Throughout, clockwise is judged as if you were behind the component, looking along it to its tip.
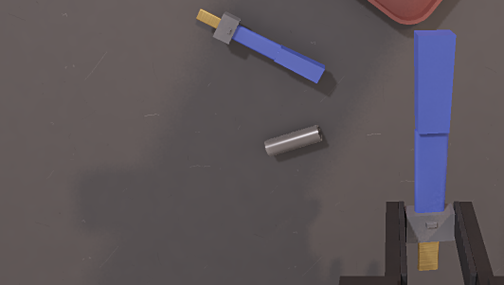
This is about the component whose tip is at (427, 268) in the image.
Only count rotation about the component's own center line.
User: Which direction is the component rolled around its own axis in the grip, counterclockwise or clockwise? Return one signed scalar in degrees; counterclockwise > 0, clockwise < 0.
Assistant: 6
